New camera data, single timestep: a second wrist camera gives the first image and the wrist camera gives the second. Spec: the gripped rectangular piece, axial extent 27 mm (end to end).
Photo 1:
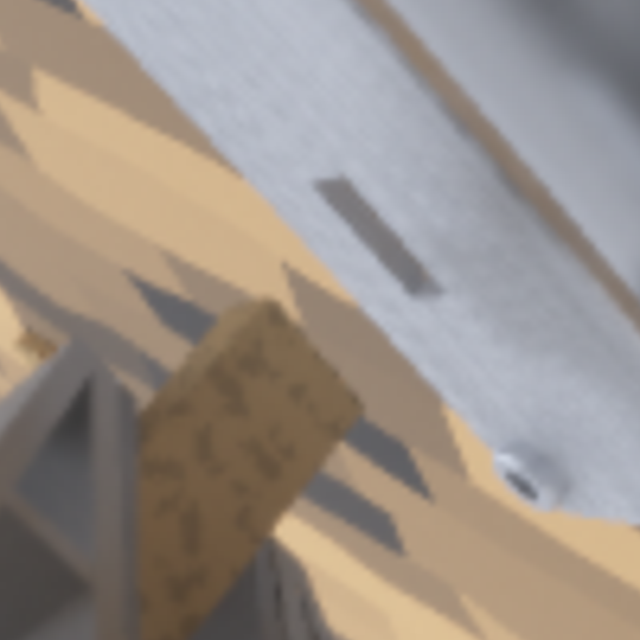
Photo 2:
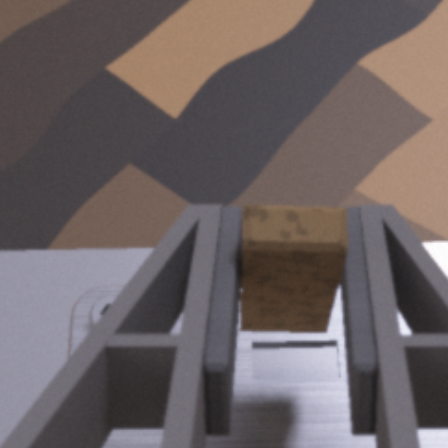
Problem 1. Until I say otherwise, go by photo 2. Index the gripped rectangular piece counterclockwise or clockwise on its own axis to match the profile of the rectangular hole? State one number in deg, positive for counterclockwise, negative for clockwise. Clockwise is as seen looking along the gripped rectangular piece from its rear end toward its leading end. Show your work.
Across its leading end, its midline runs from (246,314) to (320,316)
Matched to the rectangular hole, that would run from (246,315) to (320,314)
So it's rolled about 2° clockwise
Final answer: 2

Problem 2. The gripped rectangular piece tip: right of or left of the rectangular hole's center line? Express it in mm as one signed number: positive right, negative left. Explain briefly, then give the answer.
Leading end at (283,315), rectangular hole at (295,359)
Gap along the axis ≈ 8.6 mm
Pushed straight in, it lands at (282,352)
Its miss has a component of 13.7 px left
Scale that way ≈ 8.35 px/mm
Offset = 13.7 / 8.35 = 1.6 mm
Final answer: -1.6

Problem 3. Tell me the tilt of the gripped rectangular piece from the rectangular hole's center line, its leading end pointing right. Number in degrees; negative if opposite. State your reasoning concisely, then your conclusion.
Leading end at (283,315)
20 mm back along its center line: (292,251)
If it were straight, that would be at (286,210)
The difference has a component of 7.3 px right
At about 10.05 px/mm, that's 7.3 / 10.05 = 0.7 mm
Its rear end leans asin(0.7 / 20) = 2° that way, so its leading end points left
Final answer: -2

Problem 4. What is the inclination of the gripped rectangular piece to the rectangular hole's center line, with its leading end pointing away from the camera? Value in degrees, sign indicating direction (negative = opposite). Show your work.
If it were straight, the gripped rectangular piece would be seen about 32° from end-on
It's seen about 18° from end-on
Its rear end leans 32 - 18 = 14° towards the camera, so its leading end points away from the camera
Final answer: 14
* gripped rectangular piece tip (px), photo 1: (301,351)
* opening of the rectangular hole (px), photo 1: (378,238)
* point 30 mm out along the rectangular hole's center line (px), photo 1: (63,586)
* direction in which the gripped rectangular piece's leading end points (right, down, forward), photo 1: [0.57, -0.70, 0.44]
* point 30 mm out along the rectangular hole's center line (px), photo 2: (303,210)
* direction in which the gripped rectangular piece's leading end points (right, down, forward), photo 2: [-0.05, 0.34, 0.94]
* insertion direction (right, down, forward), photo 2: [-0.02, 0.55, 0.83]
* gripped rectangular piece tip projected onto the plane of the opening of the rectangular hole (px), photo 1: (387,256)
